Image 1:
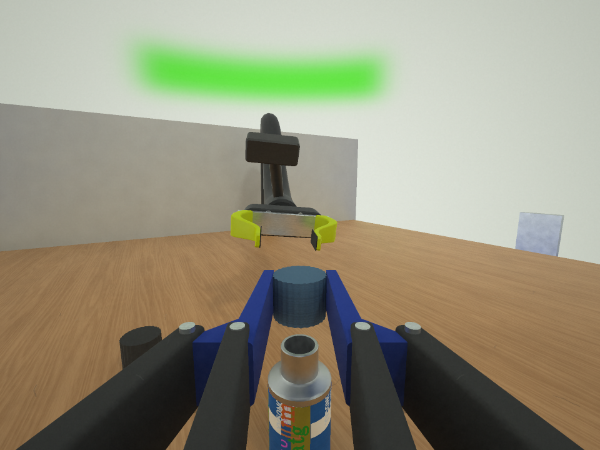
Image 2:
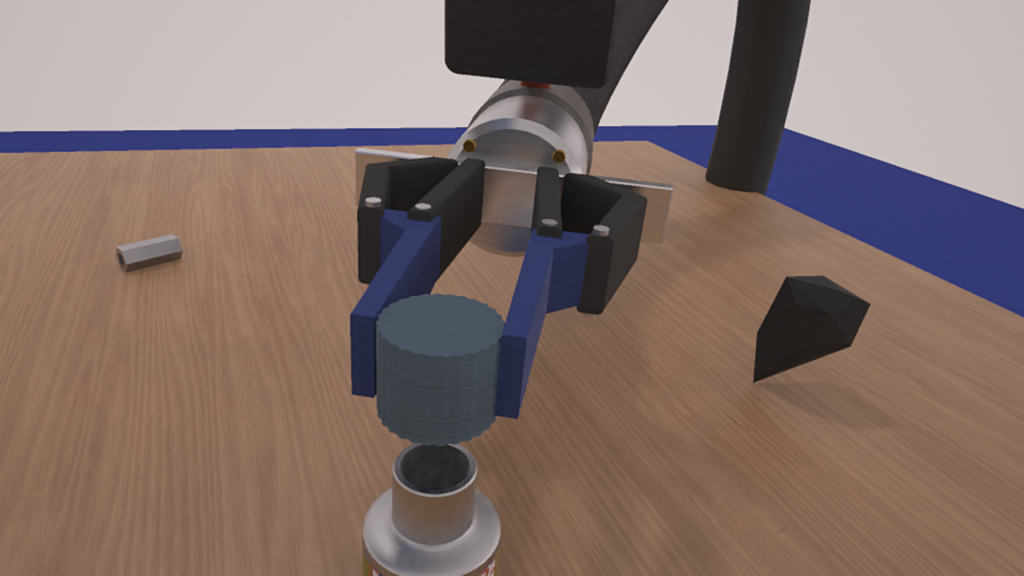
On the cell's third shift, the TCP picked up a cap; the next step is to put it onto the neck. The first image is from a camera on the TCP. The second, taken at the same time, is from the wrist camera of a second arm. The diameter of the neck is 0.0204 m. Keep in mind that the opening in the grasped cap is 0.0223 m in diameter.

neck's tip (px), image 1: [299, 344]
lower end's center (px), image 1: [299, 314]
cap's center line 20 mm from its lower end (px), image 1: [299, 278]
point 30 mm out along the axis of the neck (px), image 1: [299, 291]
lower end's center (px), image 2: [437, 406]
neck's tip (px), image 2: [435, 465]
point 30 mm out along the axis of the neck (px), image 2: [440, 359]
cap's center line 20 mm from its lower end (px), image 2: [441, 331]
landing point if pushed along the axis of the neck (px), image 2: [435, 465]
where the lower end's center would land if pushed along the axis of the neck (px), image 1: [299, 344]

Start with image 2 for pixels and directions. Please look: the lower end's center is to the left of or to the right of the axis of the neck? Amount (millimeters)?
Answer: 0 mm

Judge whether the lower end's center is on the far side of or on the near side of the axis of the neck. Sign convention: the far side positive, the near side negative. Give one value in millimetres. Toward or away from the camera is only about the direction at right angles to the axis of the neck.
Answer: 0

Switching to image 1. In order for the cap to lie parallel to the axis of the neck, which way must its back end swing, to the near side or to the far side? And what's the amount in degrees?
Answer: 0 degrees
